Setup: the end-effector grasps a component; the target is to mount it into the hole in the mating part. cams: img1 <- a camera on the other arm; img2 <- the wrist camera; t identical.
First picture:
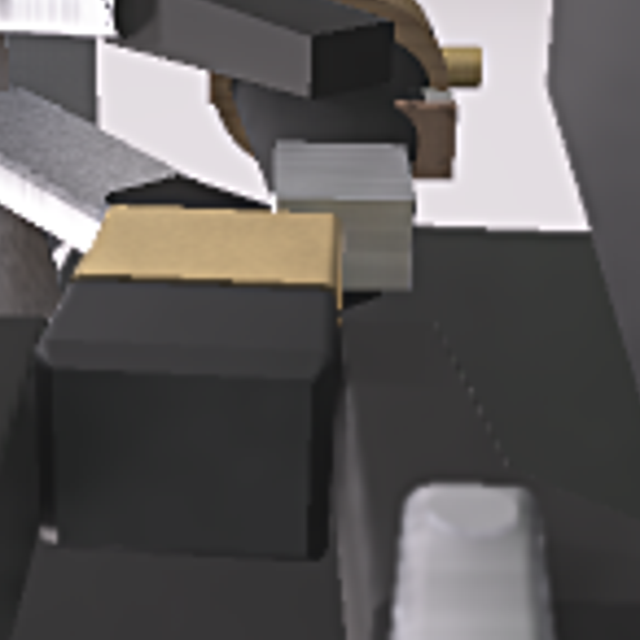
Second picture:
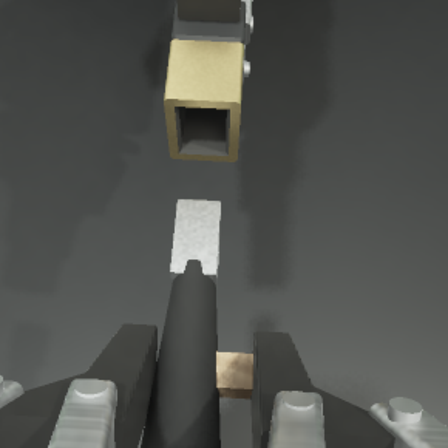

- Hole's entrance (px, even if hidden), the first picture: [223, 298]
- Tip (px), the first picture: [342, 244]
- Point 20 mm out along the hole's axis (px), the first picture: [242, 221]
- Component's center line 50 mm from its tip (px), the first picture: [332, 107]
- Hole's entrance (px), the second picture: [203, 132]
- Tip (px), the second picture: [199, 216]
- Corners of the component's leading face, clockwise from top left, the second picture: [178, 198], [219, 201], [219, 232], [181, 230]
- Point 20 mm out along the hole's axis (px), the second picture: [196, 212]
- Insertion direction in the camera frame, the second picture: [0.06, -0.93, 0.37]
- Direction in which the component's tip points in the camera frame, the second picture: [0.06, -0.91, 0.41]
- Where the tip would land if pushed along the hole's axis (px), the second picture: [204, 160]
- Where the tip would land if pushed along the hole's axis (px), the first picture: [338, 305]

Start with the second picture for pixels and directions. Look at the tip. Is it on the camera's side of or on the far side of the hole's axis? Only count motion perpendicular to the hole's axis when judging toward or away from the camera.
Far side

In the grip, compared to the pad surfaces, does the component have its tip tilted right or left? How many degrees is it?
0°

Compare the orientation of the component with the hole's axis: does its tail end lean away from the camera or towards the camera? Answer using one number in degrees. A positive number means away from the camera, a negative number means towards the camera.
-3

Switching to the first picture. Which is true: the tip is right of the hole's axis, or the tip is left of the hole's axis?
Right
